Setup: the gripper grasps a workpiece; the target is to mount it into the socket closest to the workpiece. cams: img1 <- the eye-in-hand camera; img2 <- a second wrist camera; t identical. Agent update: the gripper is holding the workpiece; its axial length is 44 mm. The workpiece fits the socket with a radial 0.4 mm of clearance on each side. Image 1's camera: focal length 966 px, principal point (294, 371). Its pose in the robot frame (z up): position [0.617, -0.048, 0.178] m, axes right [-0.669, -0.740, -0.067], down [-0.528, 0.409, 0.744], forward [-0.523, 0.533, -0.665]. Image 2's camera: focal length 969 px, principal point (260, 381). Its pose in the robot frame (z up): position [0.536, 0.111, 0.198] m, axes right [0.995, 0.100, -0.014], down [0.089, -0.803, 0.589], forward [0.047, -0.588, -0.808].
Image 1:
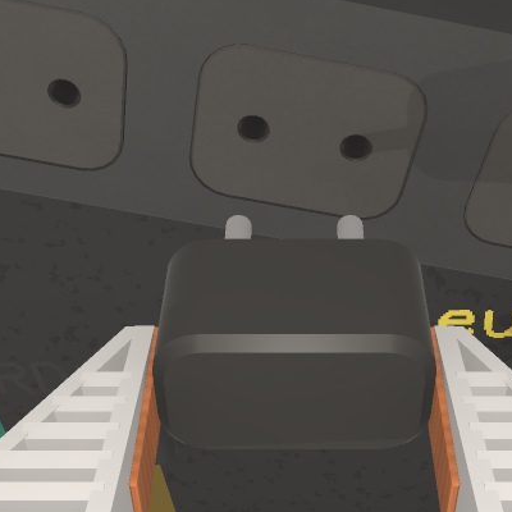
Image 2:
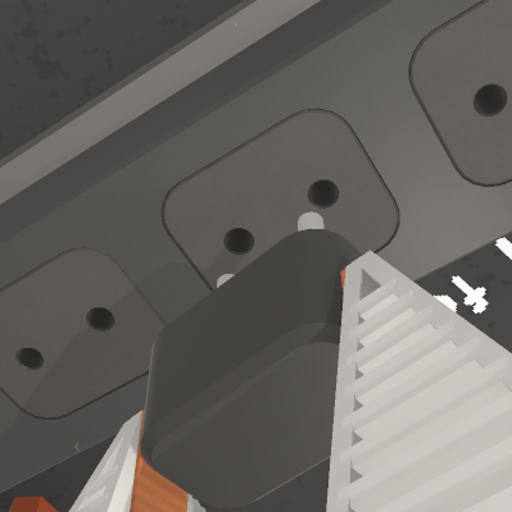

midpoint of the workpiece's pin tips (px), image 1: (294, 224)
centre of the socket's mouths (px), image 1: (304, 138)
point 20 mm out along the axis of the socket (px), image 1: (297, 208)
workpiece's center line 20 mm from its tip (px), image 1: (294, 296)
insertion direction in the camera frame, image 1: [0.07, -0.74, 0.66]
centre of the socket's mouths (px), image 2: (280, 218)
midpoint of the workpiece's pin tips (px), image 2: (268, 252)
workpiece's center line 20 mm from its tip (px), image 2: (269, 325)
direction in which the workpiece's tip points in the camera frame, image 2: [0.00, -0.68, 0.73]
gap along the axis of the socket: 19.6 mm
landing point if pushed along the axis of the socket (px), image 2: (269, 202)
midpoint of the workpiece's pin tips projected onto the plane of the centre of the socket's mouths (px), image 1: (301, 155)

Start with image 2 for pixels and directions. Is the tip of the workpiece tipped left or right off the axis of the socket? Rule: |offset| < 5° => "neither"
neither

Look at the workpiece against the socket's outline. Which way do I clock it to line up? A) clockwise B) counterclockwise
A

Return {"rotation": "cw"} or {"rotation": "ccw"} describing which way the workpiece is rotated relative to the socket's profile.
{"rotation": "ccw"}

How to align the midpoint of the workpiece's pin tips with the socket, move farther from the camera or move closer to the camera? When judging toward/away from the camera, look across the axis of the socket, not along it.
farther

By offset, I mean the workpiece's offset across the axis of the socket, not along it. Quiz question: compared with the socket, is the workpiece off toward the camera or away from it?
Toward it

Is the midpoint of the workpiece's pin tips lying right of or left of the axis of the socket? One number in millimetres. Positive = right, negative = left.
-2.1

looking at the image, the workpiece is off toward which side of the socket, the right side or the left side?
the left side

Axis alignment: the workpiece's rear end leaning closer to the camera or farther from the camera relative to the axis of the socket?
farther

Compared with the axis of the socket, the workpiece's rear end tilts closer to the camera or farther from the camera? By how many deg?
7° farther

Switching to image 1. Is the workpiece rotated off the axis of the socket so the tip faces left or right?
left

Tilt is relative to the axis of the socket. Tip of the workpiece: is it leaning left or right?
Left.
